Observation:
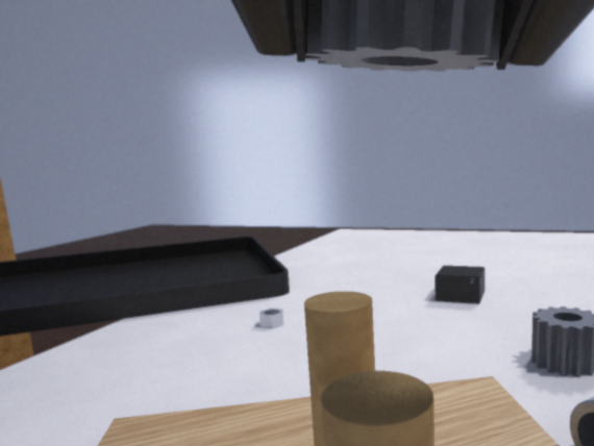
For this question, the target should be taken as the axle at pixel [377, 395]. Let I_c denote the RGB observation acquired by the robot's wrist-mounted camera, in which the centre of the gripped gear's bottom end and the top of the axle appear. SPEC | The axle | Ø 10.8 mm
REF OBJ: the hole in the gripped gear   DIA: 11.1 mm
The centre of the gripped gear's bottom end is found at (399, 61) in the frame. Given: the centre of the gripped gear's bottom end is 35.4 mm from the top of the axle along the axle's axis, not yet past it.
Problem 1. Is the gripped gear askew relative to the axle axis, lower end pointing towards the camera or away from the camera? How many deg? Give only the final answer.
away, 2°

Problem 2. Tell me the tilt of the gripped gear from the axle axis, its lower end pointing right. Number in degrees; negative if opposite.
-5

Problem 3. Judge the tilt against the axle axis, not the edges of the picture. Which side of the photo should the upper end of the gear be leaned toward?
The left.

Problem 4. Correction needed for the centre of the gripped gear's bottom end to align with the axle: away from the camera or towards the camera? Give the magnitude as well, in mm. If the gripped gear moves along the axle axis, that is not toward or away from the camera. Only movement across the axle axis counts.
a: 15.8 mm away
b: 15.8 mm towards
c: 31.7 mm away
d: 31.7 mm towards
d

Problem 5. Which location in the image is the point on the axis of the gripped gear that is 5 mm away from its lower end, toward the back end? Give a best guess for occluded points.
(401, 24)

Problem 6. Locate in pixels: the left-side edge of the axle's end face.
(321, 395)

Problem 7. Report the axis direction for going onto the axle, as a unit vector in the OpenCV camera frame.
[0.05, 0.98, 0.20]

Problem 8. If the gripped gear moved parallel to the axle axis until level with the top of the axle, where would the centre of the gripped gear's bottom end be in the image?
(406, 297)
